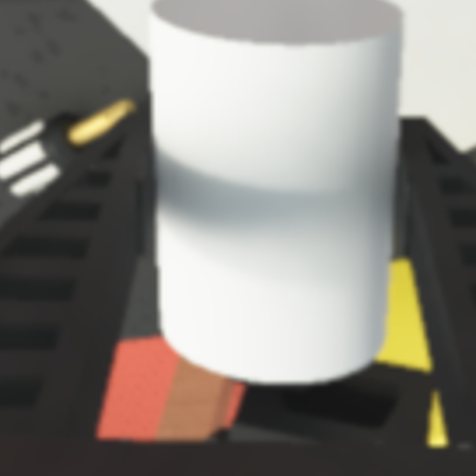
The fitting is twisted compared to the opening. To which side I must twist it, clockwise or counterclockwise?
Clockwise

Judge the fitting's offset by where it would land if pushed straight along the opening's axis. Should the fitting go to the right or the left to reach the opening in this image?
The right

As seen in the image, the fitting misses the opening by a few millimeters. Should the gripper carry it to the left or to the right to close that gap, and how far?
To the right, 10.7 mm

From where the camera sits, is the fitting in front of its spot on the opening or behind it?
behind

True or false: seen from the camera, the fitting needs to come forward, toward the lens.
True

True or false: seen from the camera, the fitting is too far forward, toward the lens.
False
